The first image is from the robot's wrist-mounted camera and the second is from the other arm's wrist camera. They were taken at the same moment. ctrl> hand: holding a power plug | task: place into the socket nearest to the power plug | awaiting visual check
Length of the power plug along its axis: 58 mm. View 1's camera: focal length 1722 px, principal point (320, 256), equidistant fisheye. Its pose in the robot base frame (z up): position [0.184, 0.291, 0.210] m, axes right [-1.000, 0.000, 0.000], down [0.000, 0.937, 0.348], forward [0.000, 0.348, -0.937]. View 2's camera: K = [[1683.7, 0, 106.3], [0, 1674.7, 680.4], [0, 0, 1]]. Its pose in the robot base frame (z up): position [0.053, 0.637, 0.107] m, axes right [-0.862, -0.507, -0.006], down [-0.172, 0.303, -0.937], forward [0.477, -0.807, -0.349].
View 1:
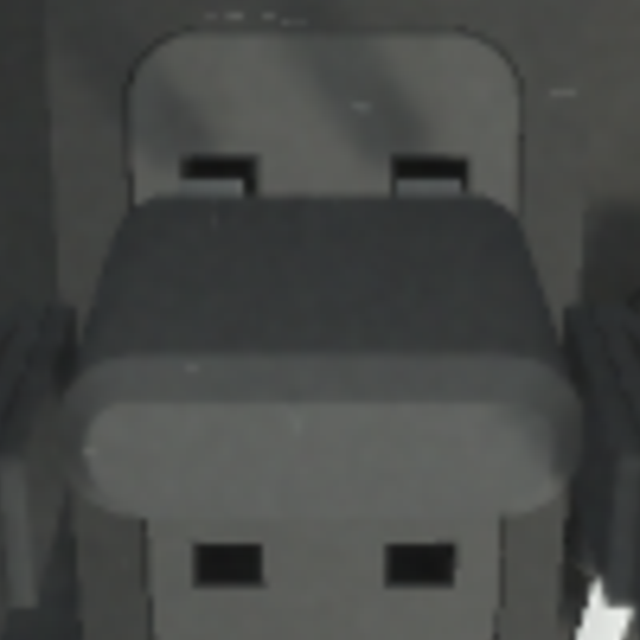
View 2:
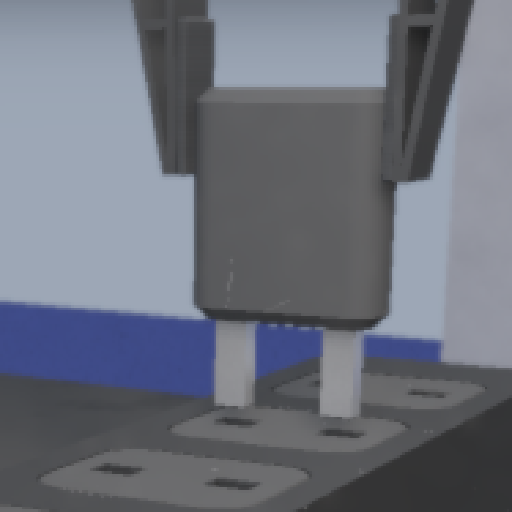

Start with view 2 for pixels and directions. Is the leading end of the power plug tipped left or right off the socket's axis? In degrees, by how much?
0.0°
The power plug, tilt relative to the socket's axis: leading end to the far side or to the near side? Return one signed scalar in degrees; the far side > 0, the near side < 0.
0.0
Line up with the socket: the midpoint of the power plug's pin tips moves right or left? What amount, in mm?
0.5 mm right
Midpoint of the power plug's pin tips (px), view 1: (319, 194)
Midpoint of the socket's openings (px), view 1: (324, 182)
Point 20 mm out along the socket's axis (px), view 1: (324, 249)
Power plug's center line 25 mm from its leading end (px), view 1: (319, 283)
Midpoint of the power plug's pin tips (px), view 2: (286, 411)
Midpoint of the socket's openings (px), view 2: (288, 427)
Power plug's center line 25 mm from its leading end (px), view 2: (290, 278)
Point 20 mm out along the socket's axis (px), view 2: (291, 321)
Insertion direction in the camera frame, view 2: [0.01, 0.94, 0.35]
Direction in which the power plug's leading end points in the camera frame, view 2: [0.00, 0.94, 0.35]
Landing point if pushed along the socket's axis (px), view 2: (285, 427)
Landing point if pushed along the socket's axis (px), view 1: (319, 185)
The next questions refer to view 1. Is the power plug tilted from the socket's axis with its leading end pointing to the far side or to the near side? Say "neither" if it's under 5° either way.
neither
